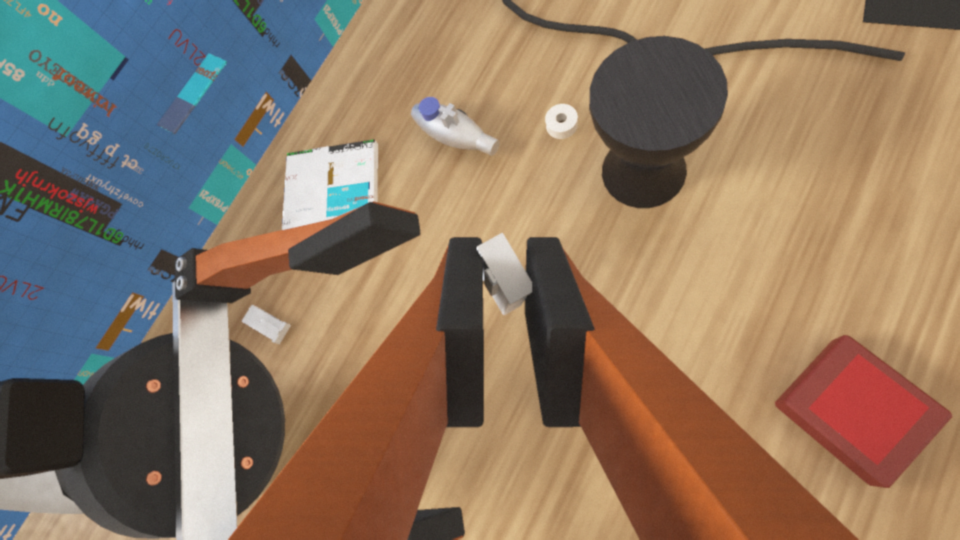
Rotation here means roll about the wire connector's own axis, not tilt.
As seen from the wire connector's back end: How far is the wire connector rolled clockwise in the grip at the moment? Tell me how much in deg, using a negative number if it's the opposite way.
-29

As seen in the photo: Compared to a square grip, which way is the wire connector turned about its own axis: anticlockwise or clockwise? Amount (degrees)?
29 degrees anticlockwise

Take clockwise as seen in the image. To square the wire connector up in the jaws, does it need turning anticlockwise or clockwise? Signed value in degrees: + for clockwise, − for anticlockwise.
29
